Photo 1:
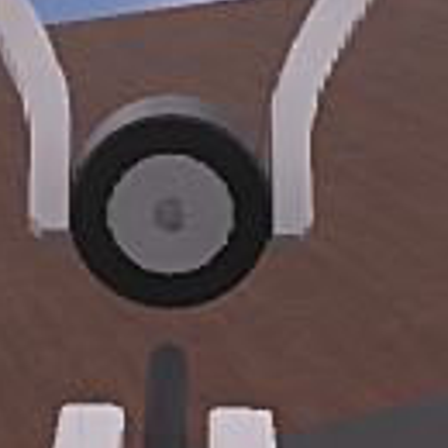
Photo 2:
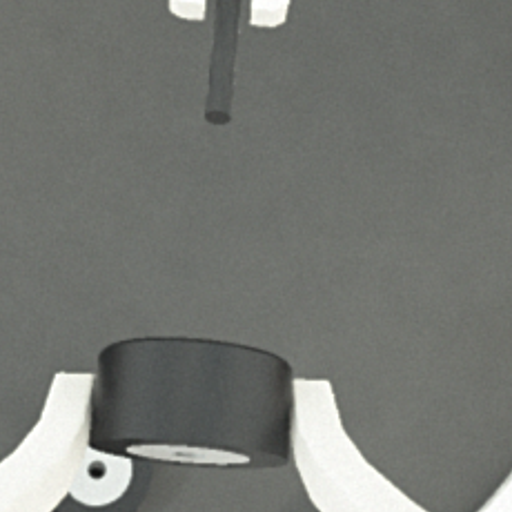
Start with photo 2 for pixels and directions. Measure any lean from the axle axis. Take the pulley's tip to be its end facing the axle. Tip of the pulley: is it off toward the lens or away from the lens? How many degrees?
Toward the lens, 3°

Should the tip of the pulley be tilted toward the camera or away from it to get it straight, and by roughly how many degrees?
Away from the camera, 3°

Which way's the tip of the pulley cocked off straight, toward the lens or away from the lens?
Toward

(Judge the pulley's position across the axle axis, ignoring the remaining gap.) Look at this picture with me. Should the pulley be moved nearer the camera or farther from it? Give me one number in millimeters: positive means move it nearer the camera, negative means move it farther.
-2.9 mm

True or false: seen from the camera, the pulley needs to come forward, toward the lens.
False
